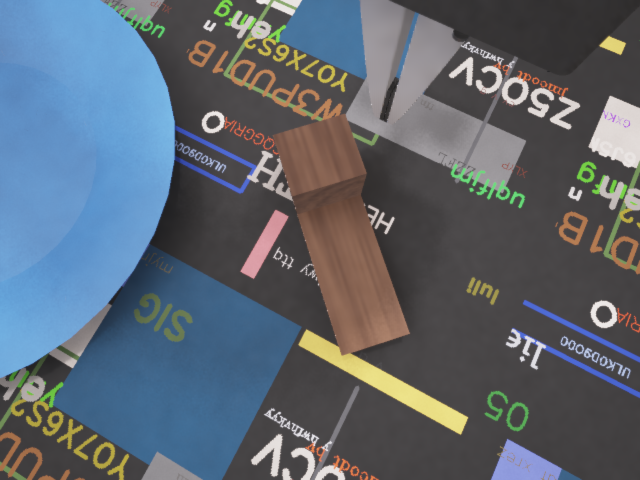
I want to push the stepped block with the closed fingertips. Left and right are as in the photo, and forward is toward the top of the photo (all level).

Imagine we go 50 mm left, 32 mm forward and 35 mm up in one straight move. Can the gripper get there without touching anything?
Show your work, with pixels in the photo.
Path of the gripper's tip: (386, 114) to (282, 7)
Height above the table: 30 mm to 65 mm
Nothing is in the way.
Answer: Yes.
